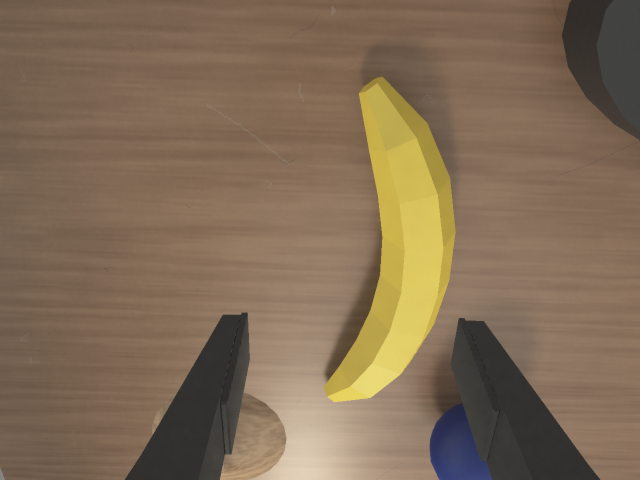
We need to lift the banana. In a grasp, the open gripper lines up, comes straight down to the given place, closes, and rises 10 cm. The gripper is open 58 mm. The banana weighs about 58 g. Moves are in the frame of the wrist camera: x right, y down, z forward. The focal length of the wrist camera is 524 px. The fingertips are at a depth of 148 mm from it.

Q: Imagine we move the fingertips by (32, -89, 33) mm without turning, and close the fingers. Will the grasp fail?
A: Yes

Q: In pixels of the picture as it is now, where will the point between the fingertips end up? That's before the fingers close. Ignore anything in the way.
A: (437, 62)

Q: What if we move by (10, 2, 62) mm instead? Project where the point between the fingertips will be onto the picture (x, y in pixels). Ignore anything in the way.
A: (366, 314)

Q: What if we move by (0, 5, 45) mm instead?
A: (344, 330)

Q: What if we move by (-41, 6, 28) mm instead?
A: (224, 339)
